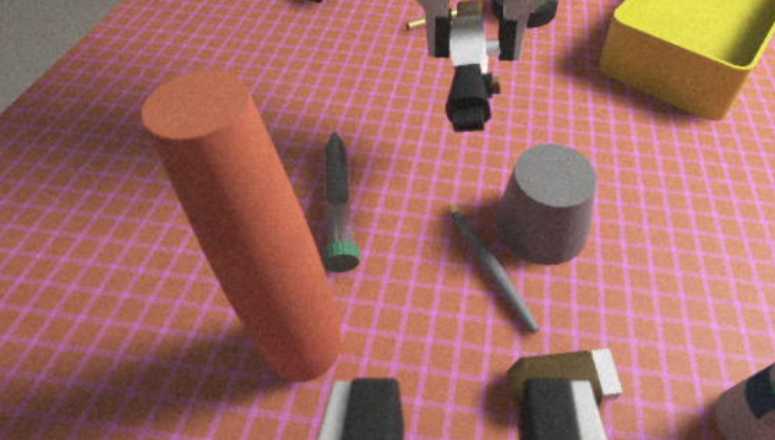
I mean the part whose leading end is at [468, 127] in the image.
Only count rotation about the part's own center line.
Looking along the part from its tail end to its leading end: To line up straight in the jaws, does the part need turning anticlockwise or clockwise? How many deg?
Anticlockwise, 11°
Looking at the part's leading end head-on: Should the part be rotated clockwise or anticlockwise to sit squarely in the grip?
Clockwise
